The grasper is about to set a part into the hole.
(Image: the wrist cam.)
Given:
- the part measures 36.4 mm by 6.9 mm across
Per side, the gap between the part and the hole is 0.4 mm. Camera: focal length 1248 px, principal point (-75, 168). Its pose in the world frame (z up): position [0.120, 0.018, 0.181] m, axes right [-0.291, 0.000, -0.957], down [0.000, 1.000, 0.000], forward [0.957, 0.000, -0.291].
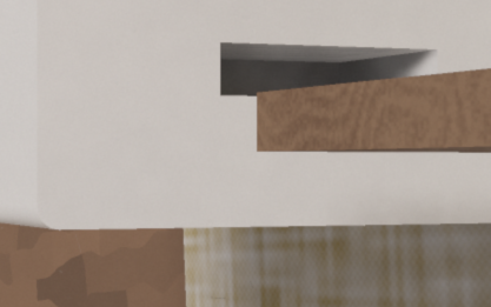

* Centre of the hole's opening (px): (331, 71)
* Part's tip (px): (387, 123)
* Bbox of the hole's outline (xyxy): [220, 42, 437, 99]
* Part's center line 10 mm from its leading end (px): (445, 120)
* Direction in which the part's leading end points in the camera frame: [-0.30, 0.00, 0.95]
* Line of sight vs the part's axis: 37.7 deg
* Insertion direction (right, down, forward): [-0.29, 0.00, 0.96]
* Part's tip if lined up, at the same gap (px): (482, 53)
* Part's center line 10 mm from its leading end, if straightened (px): (444, 120)
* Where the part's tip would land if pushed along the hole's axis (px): (249, 131)
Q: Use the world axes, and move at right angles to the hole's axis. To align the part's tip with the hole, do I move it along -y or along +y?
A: -y
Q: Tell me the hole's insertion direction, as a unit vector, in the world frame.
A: [1.00, 0.00, 0.00]
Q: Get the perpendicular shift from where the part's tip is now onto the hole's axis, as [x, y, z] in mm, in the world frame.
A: [0.0, -8.9, -13.9]
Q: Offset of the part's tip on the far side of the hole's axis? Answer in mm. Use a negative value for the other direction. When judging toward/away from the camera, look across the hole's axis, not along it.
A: -14.7
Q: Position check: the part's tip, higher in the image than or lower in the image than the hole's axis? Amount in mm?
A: 7.6 mm lower
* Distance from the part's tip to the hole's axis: 16.5 mm
